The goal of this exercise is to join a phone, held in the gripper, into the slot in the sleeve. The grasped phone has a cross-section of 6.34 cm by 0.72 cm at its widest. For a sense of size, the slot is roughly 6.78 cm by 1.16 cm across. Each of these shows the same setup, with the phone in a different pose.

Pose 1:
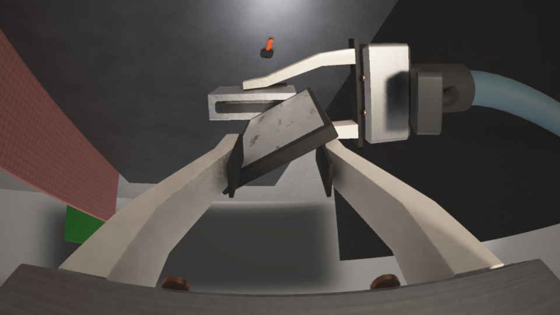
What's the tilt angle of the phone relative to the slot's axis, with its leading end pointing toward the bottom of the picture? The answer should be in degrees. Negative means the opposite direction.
0
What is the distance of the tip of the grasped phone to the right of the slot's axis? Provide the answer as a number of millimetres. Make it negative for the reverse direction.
25.7
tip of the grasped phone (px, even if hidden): (280, 107)
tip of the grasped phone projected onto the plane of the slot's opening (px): (280, 106)

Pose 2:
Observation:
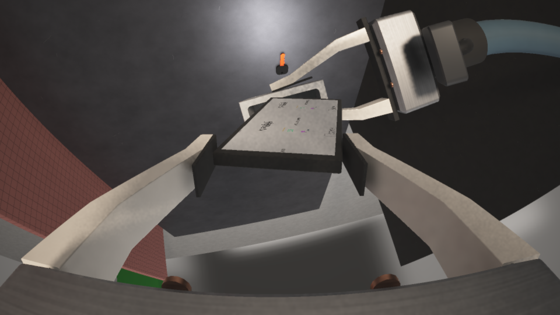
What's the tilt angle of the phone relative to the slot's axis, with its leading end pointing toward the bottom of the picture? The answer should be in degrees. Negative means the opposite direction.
-9
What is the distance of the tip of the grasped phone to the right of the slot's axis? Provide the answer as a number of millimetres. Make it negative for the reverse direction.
19.1
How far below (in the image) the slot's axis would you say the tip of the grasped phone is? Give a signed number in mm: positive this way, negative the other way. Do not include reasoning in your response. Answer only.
-2.2
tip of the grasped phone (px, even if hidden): (305, 101)
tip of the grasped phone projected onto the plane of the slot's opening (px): (305, 101)

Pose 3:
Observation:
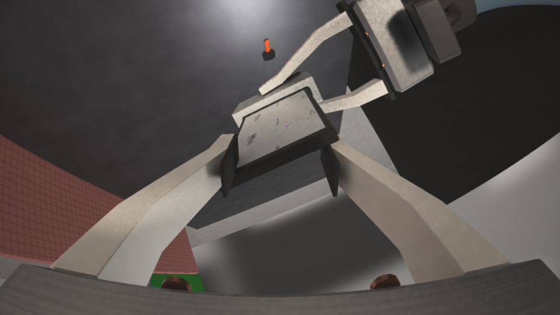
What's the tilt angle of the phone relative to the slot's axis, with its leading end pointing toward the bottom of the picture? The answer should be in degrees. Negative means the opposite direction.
0
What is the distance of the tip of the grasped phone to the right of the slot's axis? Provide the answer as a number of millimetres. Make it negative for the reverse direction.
-0.6
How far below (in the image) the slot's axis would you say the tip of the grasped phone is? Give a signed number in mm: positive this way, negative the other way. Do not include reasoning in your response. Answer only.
-1.0
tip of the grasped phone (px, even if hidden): (276, 106)
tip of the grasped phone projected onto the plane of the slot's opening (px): (276, 106)

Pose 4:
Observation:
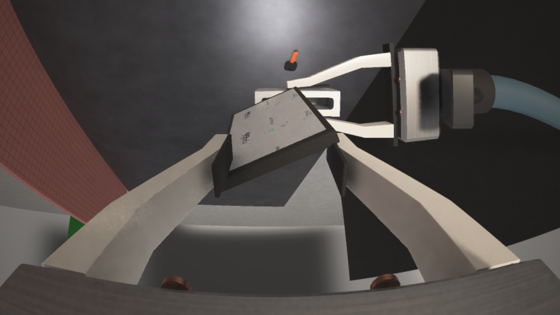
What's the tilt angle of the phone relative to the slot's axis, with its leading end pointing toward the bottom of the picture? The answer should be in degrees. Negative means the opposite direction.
-6
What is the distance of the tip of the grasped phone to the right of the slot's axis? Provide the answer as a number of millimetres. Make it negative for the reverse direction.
-29.9
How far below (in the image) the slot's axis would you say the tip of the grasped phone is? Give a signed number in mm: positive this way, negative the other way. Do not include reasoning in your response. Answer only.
-1.0
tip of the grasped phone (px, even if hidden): (265, 103)
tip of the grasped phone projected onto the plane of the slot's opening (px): (265, 102)

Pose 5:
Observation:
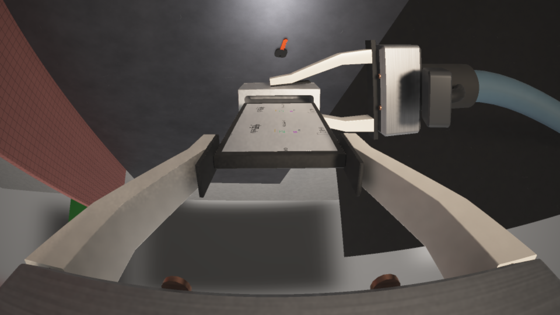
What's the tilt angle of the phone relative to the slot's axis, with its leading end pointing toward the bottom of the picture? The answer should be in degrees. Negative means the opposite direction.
0
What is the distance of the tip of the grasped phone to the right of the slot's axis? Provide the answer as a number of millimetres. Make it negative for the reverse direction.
0.0
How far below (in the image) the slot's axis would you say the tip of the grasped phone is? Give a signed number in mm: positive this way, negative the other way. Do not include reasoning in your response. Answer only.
0.0
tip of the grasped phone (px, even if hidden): (279, 106)
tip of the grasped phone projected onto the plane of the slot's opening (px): (279, 101)

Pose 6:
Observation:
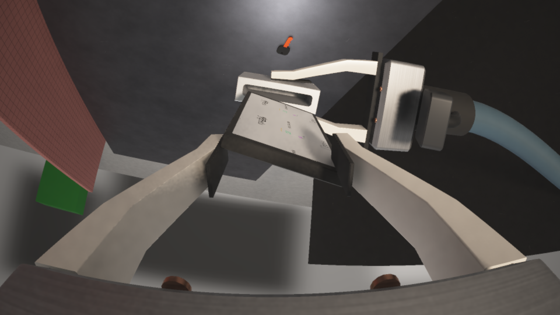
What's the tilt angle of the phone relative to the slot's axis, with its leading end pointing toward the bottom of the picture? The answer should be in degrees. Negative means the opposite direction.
0
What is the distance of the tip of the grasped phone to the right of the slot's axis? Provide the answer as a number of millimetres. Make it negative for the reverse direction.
2.6
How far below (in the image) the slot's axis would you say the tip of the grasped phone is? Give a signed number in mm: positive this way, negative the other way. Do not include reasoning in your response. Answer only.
5.9
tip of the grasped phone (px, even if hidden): (280, 106)
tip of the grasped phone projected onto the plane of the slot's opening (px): (280, 101)

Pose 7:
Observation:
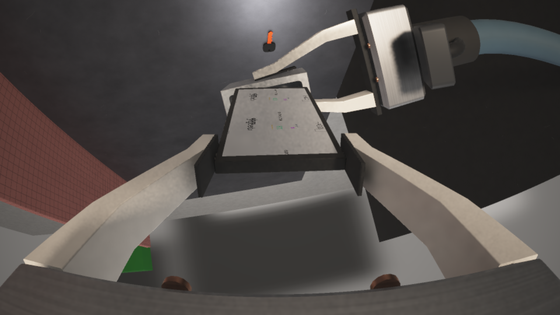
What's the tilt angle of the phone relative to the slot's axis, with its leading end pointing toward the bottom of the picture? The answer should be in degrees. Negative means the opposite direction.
-7
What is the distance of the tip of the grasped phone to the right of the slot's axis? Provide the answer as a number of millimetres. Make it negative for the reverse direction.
5.3
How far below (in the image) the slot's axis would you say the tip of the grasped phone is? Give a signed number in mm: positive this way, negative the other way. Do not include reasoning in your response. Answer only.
-3.8
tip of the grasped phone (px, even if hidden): (271, 91)
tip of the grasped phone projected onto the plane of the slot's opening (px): (271, 89)

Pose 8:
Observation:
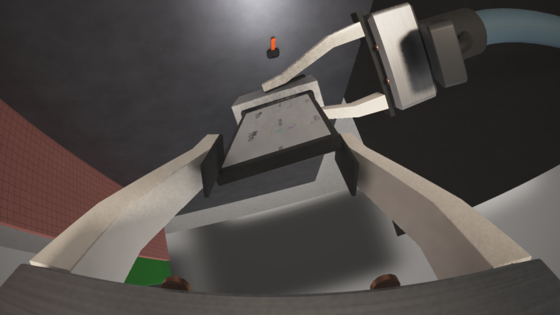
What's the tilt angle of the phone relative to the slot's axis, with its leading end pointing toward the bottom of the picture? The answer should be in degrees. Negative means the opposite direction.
0
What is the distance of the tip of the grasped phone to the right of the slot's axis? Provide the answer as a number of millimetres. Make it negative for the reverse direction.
0.1
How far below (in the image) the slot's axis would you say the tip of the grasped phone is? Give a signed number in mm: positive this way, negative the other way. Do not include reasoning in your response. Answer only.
0.3
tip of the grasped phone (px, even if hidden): (277, 106)
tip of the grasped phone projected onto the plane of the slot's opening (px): (277, 106)
